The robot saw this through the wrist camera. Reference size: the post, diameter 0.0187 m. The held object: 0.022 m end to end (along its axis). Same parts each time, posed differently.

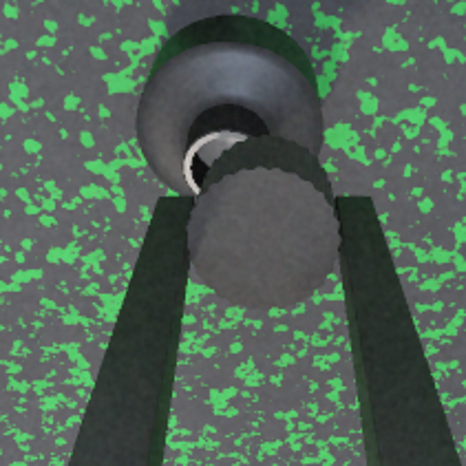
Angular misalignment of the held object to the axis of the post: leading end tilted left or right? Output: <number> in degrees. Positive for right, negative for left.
3

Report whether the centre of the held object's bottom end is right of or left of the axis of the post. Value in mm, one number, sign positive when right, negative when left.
8

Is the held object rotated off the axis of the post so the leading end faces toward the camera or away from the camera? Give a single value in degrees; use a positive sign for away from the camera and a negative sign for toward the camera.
15

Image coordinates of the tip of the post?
[226, 169]

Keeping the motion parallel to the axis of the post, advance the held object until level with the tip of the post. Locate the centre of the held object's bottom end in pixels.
[267, 170]

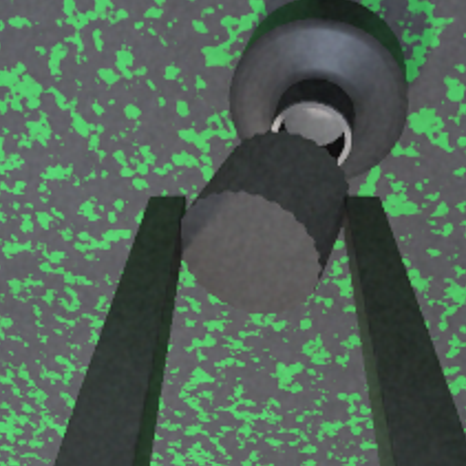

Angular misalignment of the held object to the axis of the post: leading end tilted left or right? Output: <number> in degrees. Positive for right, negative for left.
10

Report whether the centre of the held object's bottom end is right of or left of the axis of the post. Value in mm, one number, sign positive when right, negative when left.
-3

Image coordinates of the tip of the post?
[310, 139]

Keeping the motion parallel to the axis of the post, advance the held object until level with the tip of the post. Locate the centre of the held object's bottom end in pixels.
[297, 139]

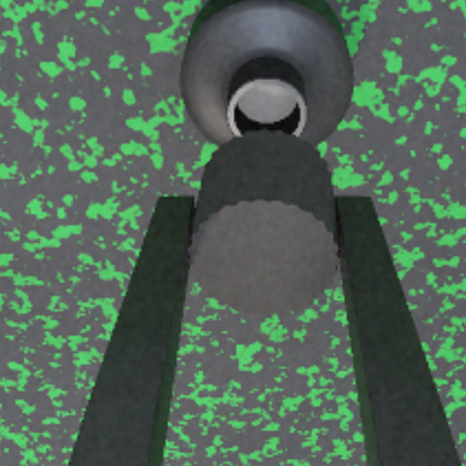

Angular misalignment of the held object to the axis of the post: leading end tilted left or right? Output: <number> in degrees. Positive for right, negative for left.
2

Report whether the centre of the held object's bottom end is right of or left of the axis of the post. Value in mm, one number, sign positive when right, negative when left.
0

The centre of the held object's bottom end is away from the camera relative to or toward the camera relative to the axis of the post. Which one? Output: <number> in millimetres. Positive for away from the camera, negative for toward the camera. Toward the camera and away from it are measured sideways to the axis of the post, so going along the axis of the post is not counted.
2

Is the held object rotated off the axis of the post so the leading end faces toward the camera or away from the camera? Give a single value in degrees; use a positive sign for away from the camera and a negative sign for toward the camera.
-2

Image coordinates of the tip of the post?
[267, 115]

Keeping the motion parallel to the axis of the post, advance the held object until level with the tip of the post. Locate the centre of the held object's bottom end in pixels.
[266, 122]
